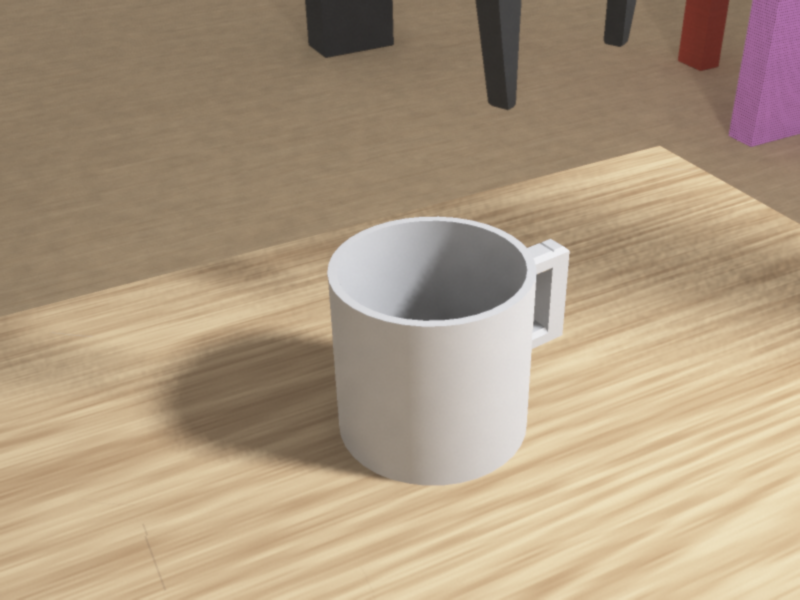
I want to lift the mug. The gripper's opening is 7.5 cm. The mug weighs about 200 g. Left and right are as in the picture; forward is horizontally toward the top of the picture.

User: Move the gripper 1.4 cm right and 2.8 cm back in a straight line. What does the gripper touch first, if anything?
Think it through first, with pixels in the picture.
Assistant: Path of the gripper's tip: (562, 73) to (614, 100)
Height above the table: 14.9 cm to 14.9 cm
Nothing is in the way.
Answer: Nothing
